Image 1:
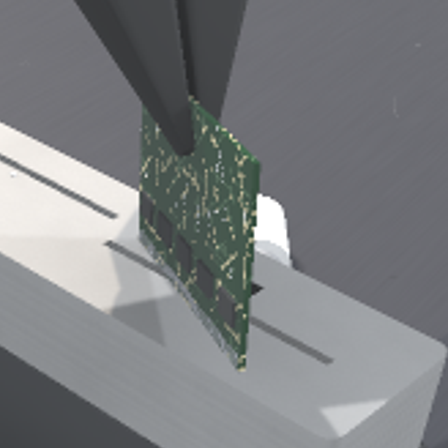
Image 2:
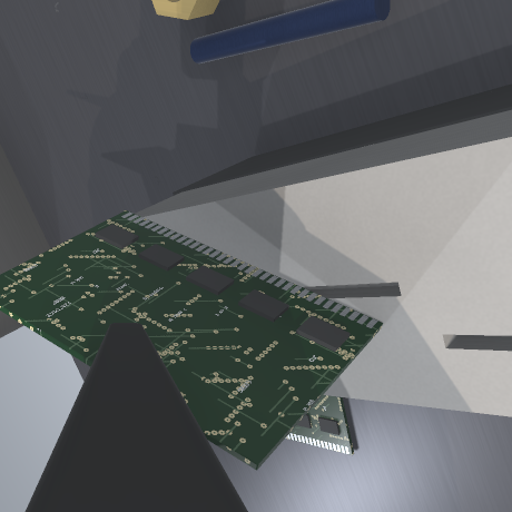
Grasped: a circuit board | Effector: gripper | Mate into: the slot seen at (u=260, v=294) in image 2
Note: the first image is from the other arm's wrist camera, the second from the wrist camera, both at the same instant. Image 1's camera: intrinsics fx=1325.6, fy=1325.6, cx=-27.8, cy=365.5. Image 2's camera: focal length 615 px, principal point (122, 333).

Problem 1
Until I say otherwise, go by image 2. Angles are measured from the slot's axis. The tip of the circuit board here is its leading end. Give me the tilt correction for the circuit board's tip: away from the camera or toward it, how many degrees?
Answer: Toward the camera, 5.9°
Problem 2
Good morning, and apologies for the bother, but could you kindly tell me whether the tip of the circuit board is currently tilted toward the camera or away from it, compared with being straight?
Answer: Away
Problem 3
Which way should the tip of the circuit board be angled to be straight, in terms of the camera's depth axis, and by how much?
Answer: Toward the camera, 5.9°
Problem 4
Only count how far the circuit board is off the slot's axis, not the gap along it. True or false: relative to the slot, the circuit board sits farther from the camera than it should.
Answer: False
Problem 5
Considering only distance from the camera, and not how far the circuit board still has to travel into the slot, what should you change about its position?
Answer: Move it farther from the camera
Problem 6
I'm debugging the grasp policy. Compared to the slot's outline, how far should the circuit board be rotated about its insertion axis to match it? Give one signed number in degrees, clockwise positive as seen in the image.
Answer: -31.1°
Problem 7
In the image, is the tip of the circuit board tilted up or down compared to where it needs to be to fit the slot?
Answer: up
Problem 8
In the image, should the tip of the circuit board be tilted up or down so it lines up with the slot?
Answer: down
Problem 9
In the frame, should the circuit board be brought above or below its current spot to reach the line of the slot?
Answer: Below
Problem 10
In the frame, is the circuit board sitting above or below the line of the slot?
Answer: Above
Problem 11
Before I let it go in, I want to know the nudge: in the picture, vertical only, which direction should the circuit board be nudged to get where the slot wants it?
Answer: Down
